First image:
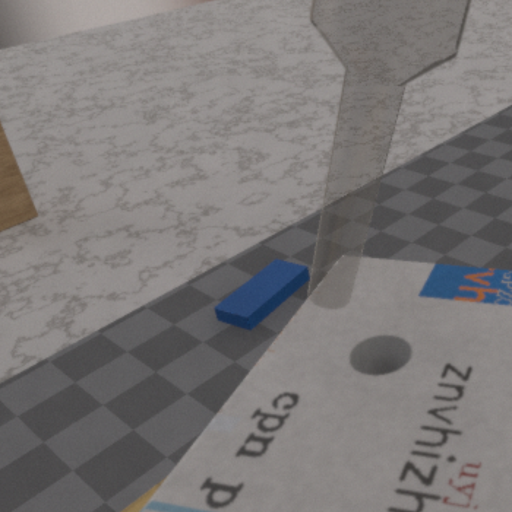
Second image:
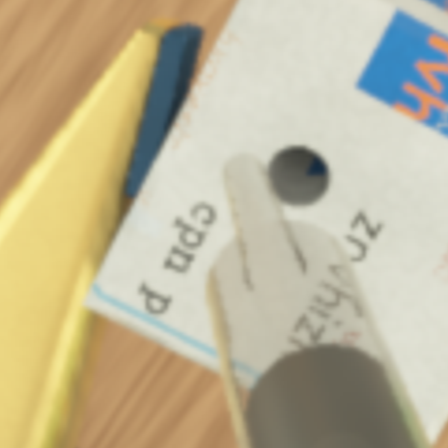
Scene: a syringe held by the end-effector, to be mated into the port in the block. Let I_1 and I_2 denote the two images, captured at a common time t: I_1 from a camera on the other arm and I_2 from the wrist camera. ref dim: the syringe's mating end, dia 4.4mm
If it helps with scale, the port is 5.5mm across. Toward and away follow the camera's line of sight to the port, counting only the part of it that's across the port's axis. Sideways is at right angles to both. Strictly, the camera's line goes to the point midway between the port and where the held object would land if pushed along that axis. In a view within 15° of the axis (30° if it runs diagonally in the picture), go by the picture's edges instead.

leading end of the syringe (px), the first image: x=329, y=296
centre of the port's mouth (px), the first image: x=380, y=354
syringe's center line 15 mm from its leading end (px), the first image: x=363, y=134
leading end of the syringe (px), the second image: x=243, y=173
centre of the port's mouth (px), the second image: x=298, y=176
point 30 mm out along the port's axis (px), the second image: x=230, y=303
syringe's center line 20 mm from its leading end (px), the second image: x=276, y=273
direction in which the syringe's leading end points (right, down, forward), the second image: [-0.28, -0.35, 0.89]
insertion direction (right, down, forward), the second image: [0.01, -0.28, 0.96]
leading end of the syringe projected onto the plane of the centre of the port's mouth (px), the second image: x=255, y=154
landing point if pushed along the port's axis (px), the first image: x=337, y=349
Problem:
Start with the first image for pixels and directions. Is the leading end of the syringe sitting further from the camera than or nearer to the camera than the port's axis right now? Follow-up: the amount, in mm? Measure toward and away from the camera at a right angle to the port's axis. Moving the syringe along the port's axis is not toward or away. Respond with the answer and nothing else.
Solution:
2 mm further
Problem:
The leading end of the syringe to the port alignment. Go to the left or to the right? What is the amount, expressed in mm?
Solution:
4 mm right
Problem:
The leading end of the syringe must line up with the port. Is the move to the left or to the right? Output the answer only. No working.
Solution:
right
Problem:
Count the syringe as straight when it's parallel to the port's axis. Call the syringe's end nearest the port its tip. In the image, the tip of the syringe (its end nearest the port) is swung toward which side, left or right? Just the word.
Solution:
left
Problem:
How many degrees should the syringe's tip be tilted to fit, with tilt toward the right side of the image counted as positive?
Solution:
17°
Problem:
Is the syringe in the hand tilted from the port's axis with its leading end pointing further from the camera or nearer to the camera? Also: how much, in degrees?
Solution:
4° further
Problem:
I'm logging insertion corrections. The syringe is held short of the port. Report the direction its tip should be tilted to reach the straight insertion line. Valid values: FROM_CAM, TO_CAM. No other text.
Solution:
TO_CAM
